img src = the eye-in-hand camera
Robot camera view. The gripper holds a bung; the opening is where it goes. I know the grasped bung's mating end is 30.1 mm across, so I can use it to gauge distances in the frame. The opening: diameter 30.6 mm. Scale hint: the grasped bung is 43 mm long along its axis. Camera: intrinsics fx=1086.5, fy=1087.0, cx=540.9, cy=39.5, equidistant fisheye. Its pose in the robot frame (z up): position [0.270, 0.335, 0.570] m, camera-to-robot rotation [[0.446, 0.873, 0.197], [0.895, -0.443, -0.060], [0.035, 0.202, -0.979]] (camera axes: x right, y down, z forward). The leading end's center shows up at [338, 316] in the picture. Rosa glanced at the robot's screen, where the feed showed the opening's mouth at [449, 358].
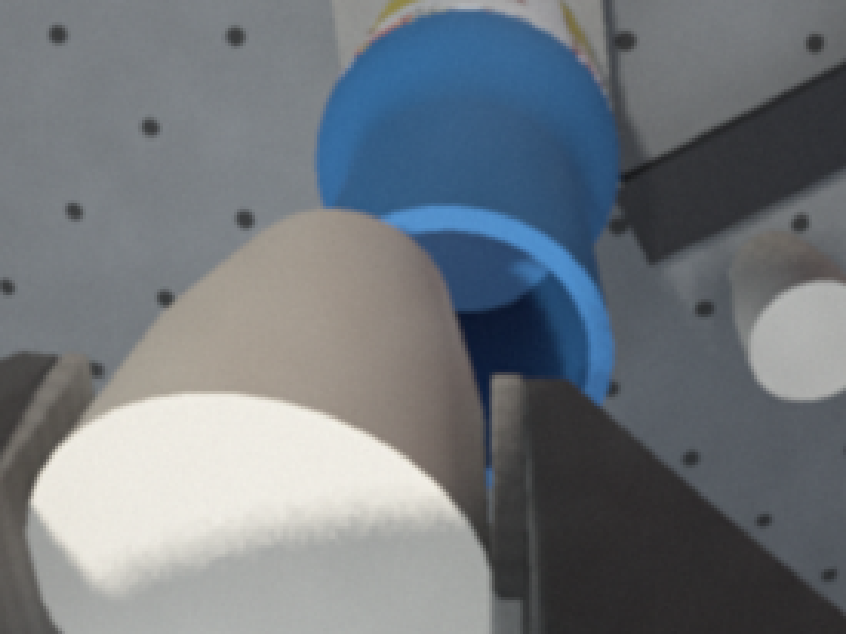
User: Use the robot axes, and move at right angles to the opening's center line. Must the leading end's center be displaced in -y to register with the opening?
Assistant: no
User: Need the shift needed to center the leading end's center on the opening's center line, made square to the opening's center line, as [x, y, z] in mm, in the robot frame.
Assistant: [12.5, 5.7, 0.0]
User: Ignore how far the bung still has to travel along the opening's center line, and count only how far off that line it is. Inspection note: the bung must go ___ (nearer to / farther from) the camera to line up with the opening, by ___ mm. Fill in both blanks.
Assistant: Farther from, 6 mm
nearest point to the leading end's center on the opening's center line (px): [446, 391]
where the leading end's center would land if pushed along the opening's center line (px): [347, 286]
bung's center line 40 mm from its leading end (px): [261, 567]
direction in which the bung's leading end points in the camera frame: [-0.03, -0.20, 0.98]
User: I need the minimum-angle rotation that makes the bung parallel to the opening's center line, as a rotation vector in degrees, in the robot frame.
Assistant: [0, 0, 0]
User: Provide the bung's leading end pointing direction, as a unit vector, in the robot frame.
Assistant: [0.00, 0.00, -1.00]
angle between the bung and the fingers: 0.0°
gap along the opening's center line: 7 mm
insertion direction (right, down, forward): [-0.03, -0.20, 0.98]
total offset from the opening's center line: 14 mm
